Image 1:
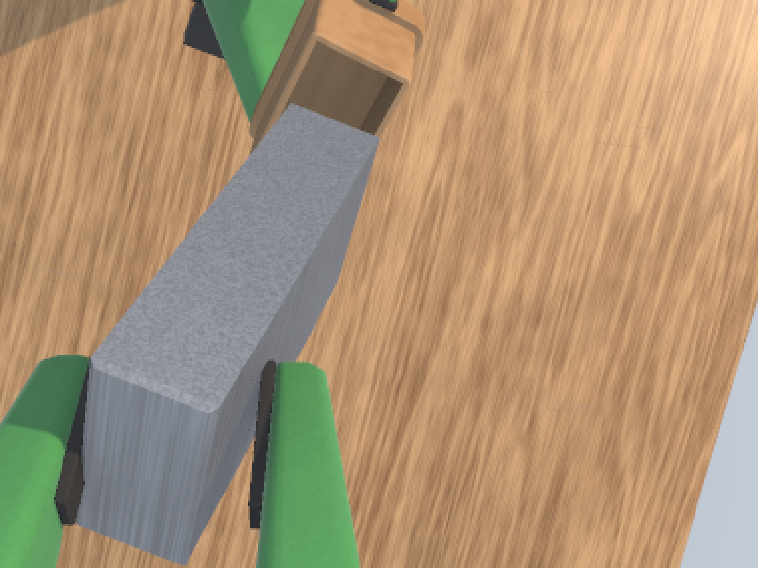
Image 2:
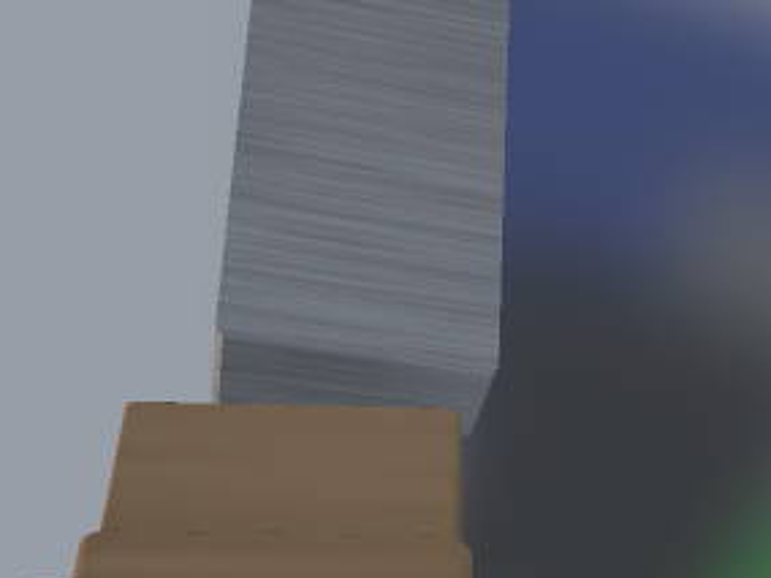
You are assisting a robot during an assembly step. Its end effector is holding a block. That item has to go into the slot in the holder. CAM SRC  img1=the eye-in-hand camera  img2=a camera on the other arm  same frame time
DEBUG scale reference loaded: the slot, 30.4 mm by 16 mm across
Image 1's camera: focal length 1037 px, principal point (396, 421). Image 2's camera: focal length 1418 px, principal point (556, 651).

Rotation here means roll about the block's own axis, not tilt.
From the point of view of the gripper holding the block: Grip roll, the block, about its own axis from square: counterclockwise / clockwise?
Clockwise
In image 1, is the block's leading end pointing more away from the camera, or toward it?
Away
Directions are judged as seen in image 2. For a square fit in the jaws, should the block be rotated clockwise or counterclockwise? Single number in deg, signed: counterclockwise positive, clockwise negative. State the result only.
-13
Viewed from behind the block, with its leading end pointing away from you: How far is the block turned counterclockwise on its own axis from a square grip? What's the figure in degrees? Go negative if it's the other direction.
-13
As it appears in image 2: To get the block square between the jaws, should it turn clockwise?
Yes
